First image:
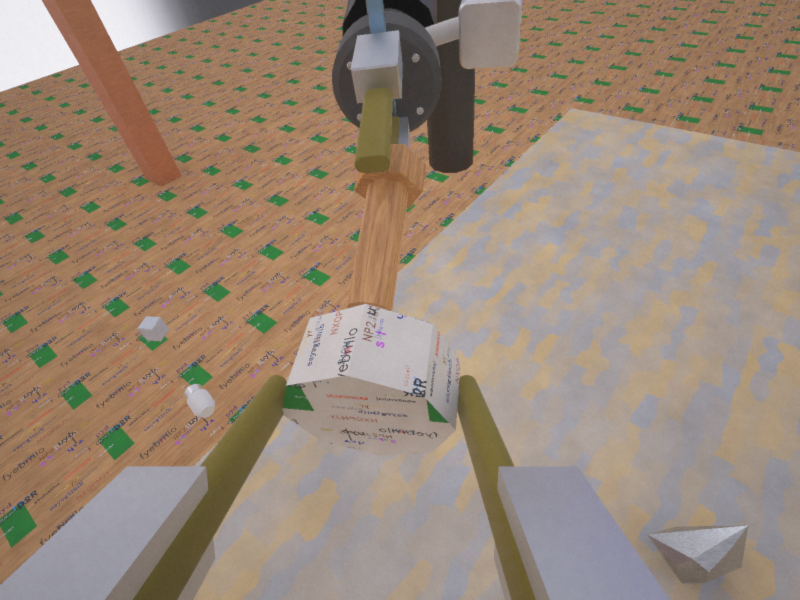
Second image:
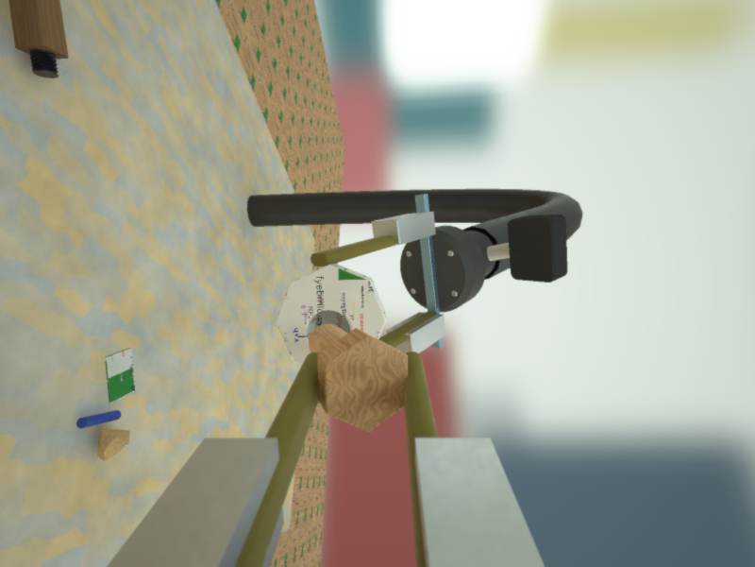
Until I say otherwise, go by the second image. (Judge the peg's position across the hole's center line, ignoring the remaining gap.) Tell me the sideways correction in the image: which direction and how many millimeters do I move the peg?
Left, 3 mm
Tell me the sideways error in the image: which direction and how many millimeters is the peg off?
Right, 3 mm
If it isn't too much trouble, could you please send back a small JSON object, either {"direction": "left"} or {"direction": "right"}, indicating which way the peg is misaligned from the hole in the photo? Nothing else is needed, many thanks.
{"direction": "right"}
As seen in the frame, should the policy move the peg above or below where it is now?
Above
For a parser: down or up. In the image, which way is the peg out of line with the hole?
down
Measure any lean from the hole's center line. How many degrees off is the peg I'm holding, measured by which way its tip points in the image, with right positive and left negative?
-19°
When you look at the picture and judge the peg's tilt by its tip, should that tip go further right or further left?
The tip should go further right.
